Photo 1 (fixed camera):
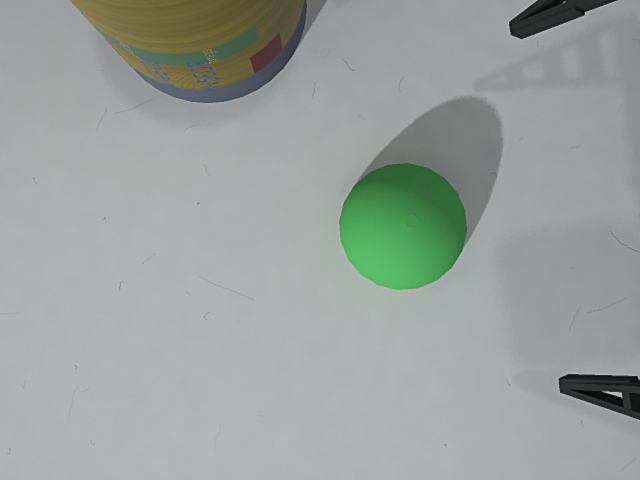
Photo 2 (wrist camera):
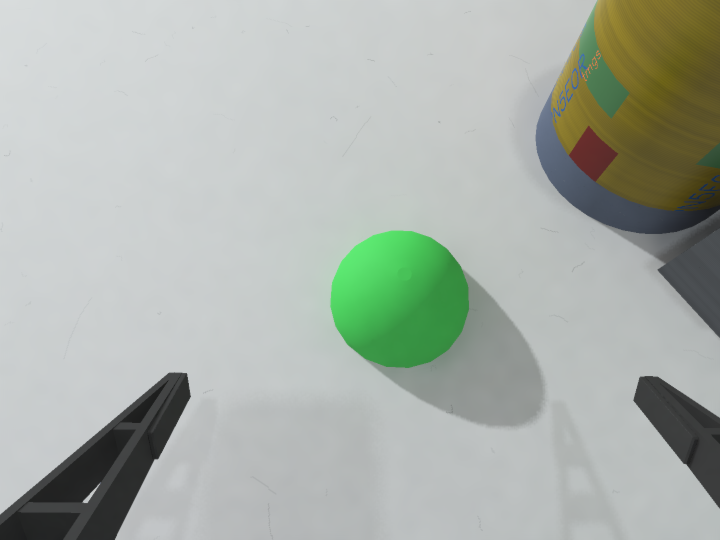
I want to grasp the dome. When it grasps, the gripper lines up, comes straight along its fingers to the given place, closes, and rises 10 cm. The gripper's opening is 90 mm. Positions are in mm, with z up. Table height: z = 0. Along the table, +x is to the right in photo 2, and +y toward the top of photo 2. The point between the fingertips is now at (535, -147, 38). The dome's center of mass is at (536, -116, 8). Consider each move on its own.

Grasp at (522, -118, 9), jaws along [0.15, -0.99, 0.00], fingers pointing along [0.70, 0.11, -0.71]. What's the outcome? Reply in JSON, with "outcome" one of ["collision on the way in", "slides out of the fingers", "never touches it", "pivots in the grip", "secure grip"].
{"outcome": "slides out of the fingers"}

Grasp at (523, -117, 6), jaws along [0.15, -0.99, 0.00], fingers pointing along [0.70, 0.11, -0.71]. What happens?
It slips out as the fingers close.
